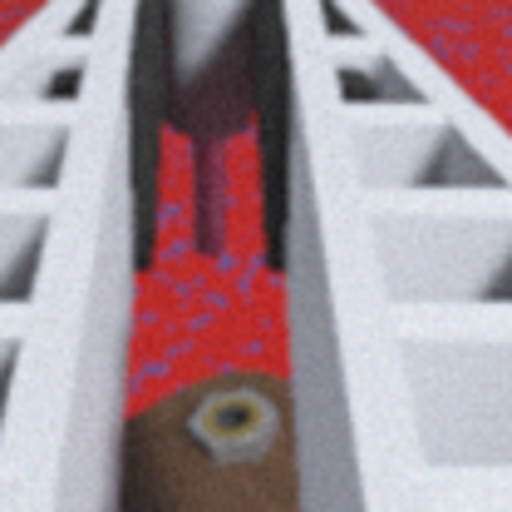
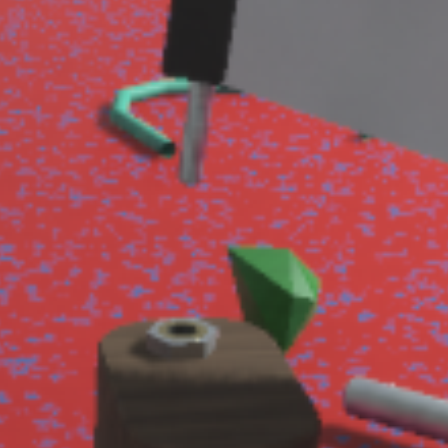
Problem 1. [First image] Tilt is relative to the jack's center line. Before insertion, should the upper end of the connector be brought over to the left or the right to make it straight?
left

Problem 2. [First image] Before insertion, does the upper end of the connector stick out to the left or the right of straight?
right

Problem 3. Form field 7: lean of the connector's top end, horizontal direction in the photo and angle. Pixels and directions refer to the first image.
Right, 8°

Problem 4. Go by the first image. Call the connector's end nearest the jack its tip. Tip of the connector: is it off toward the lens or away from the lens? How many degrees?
Away from the lens, 4°

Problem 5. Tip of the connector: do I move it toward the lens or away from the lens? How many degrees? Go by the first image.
Toward the lens, 4°
